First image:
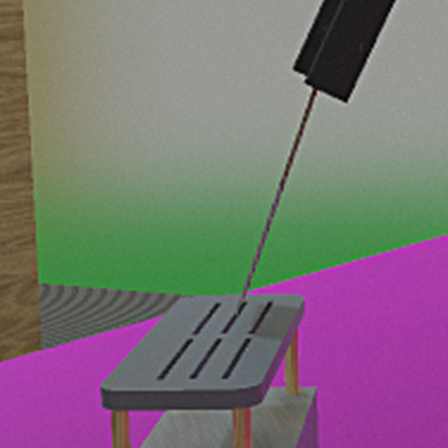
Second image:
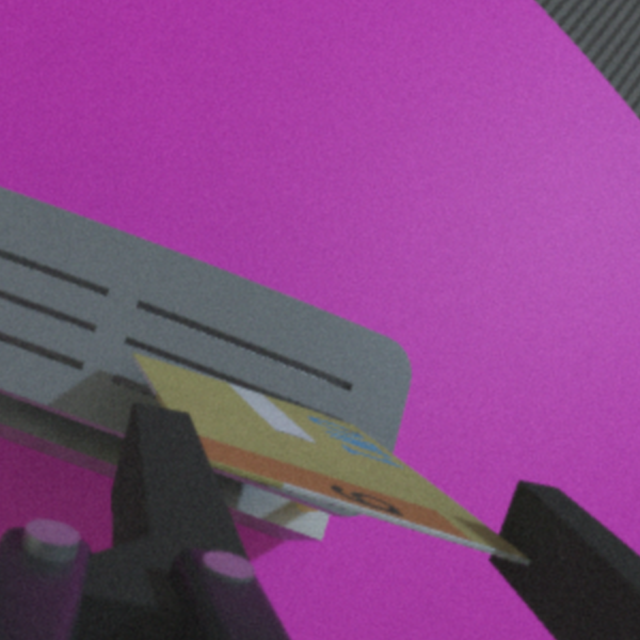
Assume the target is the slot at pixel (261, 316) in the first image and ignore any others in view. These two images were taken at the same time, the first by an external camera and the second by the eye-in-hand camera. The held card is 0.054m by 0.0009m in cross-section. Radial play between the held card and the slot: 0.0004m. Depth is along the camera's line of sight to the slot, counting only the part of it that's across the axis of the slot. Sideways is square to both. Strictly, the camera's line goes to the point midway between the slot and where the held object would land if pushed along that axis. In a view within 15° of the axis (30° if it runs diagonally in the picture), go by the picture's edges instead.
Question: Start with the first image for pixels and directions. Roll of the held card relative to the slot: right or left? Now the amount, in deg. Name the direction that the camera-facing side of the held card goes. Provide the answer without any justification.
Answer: Right, 3°
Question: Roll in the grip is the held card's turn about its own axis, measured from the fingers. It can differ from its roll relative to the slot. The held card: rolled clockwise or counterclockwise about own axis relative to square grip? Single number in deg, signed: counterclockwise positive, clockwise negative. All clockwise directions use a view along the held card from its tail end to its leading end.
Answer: -6
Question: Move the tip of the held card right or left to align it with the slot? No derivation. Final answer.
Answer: Right
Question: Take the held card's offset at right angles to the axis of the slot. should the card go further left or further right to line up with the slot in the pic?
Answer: further right
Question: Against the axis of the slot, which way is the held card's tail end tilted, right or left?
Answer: Right
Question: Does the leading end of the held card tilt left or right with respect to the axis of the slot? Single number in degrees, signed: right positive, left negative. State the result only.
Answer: -21
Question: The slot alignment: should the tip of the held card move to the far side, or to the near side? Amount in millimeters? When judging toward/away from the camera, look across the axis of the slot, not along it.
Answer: Near side, 2.0 mm
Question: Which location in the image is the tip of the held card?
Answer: (241, 300)
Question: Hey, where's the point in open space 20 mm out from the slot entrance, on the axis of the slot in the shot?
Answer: (259, 256)
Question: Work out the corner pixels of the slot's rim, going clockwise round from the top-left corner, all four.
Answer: (268, 302), (273, 301), (254, 332), (249, 333)
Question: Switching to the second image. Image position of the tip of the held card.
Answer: (245, 390)
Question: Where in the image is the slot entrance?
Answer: (225, 420)
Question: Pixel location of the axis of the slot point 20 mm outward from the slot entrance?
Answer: (254, 407)
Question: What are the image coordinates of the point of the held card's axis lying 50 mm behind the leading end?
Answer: (307, 448)
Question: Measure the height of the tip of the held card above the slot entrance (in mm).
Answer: 5.3 mm
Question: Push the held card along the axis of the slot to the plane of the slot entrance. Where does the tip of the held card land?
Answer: (238, 394)
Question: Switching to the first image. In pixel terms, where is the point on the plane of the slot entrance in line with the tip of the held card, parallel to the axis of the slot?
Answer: (242, 316)
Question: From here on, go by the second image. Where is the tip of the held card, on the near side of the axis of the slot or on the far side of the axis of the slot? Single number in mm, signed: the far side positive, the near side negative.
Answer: +5.4
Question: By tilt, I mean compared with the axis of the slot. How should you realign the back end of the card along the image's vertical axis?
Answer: Tilt it up
